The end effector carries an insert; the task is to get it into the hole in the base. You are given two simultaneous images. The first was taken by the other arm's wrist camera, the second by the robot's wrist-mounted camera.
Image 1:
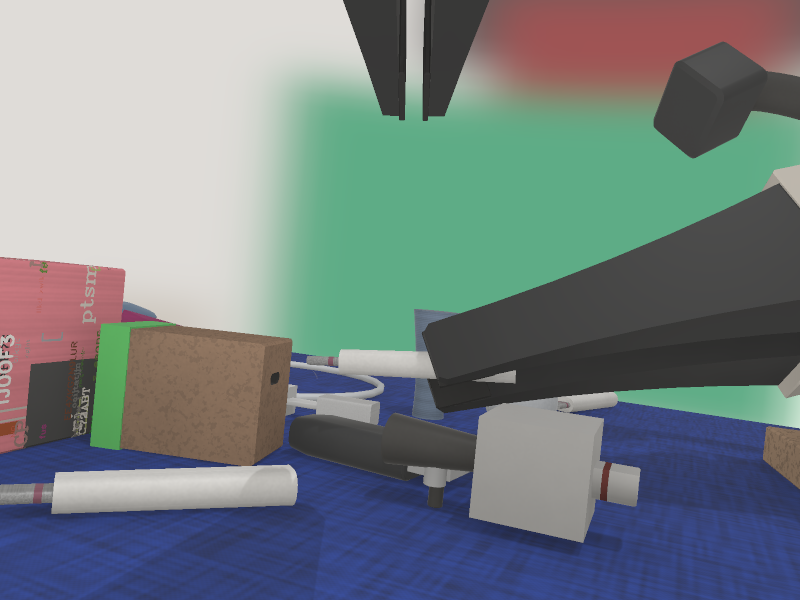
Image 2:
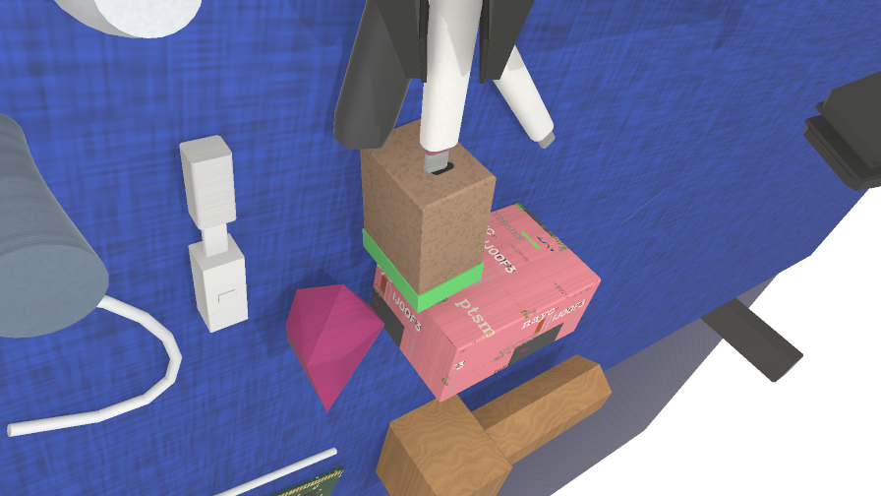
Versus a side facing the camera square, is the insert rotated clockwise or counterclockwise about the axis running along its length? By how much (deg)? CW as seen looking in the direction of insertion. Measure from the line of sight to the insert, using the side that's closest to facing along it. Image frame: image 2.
32.5 deg counterclockwise
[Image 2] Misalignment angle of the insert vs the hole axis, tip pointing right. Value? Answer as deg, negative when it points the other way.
-2.4
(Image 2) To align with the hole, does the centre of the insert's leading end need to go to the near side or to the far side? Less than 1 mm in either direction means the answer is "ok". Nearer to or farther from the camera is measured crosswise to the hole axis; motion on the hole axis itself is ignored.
Far side
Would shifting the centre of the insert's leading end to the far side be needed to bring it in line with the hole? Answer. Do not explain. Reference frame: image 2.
Yes
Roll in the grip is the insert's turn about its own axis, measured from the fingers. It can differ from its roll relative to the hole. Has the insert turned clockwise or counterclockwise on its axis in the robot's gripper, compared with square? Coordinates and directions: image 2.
Counterclockwise
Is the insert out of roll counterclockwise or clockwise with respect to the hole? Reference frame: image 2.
Clockwise
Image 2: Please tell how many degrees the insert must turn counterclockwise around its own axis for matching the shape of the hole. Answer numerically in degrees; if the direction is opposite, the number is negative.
+7.2
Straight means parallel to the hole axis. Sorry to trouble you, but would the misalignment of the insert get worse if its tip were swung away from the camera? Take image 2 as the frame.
Yes
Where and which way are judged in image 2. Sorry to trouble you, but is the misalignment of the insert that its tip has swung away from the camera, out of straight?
Yes
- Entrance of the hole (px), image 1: (274,378)
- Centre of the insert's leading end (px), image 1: (309,360)
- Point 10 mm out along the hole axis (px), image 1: (311,383)
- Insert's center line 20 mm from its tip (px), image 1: (382,363)
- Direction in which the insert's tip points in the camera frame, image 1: [-0.99, -0.03, 0.15]
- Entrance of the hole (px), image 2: (442,168)
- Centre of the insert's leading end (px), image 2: (435,167)
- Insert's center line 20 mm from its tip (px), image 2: (443,103)
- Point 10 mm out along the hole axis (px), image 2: (444,138)
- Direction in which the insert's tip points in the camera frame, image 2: [-0.10, 0.60, 0.79]
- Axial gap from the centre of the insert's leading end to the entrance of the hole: 7 mm
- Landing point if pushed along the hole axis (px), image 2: (433,188)
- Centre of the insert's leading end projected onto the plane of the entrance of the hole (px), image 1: (284,357)
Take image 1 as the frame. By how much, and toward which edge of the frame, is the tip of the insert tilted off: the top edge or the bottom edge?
4.2° toward the bottom edge
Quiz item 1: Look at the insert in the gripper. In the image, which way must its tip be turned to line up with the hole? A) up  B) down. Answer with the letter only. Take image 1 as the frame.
A
